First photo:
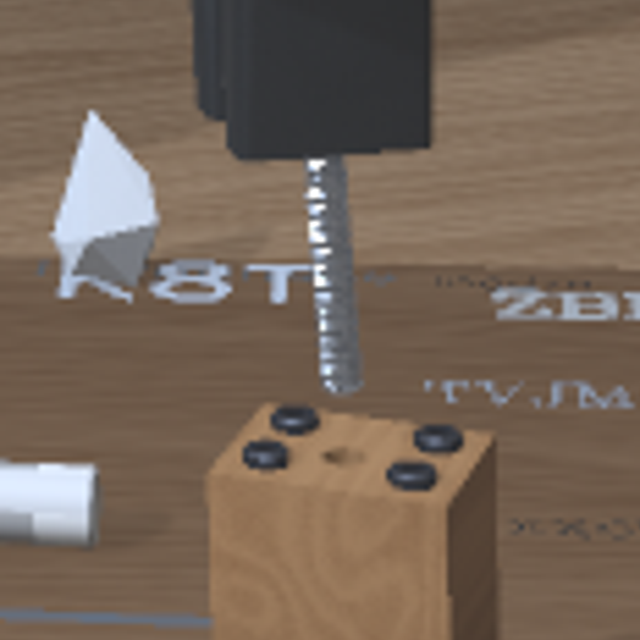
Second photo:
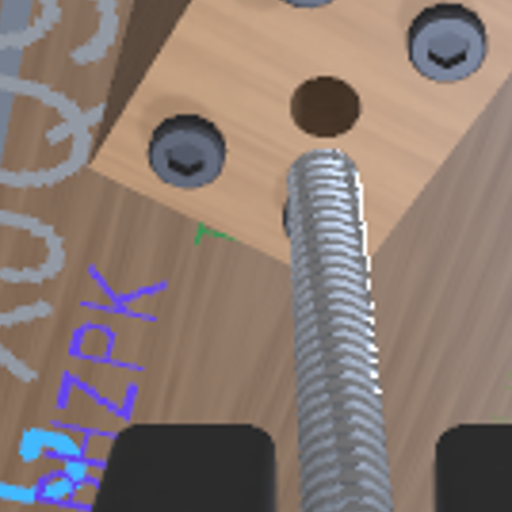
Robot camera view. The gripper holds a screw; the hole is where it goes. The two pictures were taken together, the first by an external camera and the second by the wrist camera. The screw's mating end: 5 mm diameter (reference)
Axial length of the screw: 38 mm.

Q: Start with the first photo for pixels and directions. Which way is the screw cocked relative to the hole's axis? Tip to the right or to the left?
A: right

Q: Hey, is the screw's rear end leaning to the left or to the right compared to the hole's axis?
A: left

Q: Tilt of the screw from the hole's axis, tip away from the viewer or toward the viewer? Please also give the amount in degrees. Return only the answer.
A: away, 4°

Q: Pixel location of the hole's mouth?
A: (344, 456)

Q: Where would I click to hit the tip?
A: (342, 386)

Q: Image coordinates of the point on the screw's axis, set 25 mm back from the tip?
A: (326, 189)

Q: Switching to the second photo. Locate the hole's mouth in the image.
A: (325, 107)

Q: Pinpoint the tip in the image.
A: (323, 175)

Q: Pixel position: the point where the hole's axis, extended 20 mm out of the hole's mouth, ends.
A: (319, 274)

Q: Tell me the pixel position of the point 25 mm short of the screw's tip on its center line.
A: (342, 452)

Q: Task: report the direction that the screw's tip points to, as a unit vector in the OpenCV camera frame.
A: [-0.06, -0.56, 0.82]

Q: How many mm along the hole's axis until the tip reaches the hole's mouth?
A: 8.7 mm

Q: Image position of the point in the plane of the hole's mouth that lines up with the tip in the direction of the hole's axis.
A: (325, 108)

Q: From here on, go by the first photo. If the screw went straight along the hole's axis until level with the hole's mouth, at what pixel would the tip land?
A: (343, 456)
